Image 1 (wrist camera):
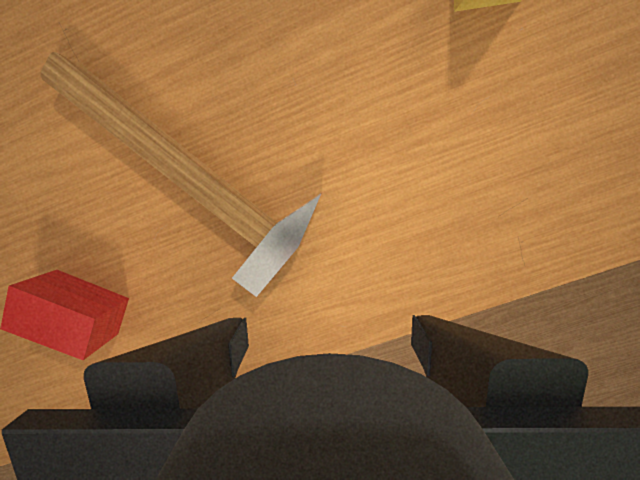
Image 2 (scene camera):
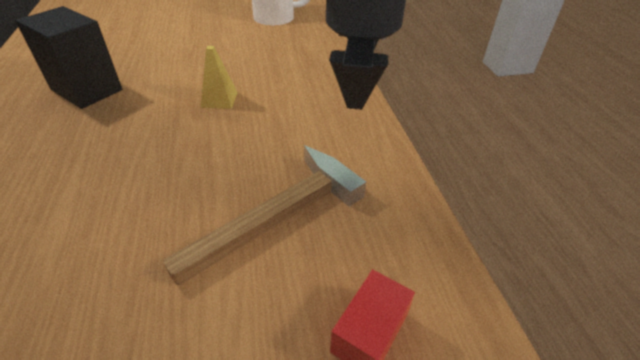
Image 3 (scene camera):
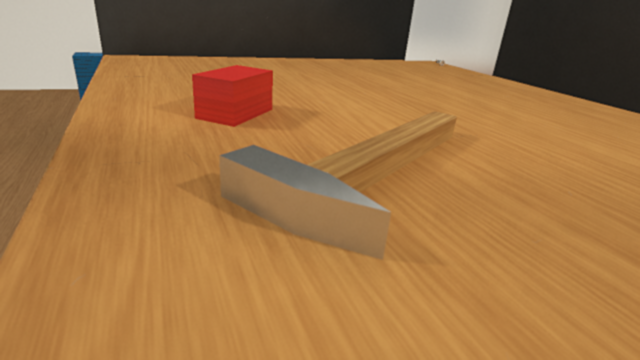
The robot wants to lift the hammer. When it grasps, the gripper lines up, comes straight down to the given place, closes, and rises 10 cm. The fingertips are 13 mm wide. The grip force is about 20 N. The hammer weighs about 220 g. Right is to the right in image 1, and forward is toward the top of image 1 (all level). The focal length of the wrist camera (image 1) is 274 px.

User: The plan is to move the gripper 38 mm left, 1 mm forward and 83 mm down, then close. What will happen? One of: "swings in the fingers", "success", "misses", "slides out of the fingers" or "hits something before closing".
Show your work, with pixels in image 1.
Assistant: Open fingertips: (227, 263) and (319, 262)
Their height above the table: 8 mm
Way in: clear.
The fingers overlap it by 12 mm from their tips.
Width at the pads: 36 mm
Once gripped, the pads press on it head-on.
Weight: about 220 g
Center of mass: (264, 237), 18 mm horizontally from the middle of where it's gripped
The pads can hold that.
Answer: success

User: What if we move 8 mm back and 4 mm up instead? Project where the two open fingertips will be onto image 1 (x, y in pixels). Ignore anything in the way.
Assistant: (246, 355) and (412, 354)

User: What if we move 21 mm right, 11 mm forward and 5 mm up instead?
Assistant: (299, 313) and (477, 311)

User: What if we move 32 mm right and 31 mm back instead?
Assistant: (327, 400) and (483, 399)
